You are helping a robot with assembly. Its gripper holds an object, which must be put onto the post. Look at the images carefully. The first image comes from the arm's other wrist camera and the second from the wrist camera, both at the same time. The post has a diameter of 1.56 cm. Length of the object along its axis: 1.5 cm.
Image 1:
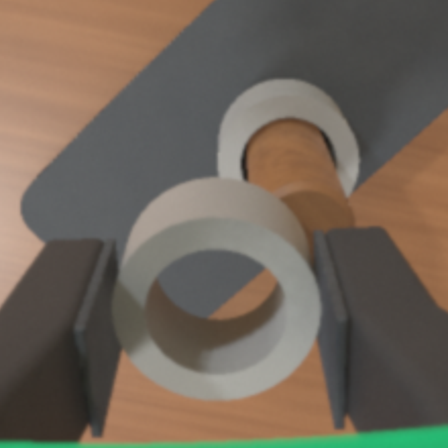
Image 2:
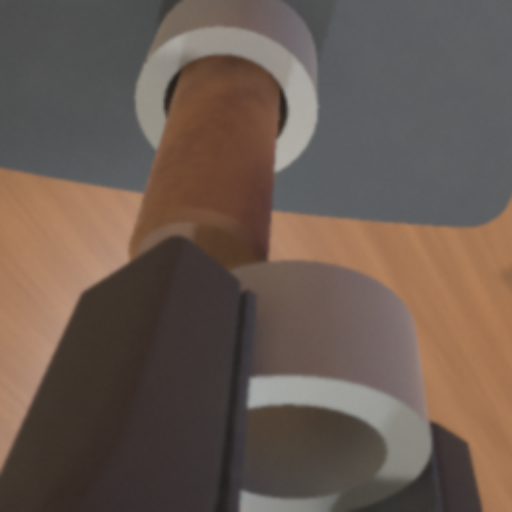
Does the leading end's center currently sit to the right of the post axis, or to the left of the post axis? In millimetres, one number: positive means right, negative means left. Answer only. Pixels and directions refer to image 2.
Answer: +12
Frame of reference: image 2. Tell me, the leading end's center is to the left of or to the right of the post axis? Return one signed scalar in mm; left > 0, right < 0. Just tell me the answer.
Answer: -12
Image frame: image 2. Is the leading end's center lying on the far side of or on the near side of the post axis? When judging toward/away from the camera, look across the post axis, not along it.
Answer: far side
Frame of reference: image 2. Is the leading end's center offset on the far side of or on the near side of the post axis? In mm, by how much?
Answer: 7 mm to the far side
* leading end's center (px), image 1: (217, 264)
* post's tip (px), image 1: (305, 232)
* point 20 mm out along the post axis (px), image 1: (319, 293)
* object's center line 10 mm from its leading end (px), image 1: (216, 295)
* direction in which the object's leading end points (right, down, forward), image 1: [-0.02, -0.33, 0.95]
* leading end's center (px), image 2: (294, 343)
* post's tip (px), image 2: (196, 268)
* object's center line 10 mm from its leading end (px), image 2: (293, 413)
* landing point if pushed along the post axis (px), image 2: (295, 319)
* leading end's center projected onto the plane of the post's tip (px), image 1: (217, 253)
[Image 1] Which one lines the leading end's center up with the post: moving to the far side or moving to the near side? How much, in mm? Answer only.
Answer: 2 mm to the near side
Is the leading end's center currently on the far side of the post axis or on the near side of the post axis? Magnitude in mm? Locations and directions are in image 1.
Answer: 2 mm to the far side
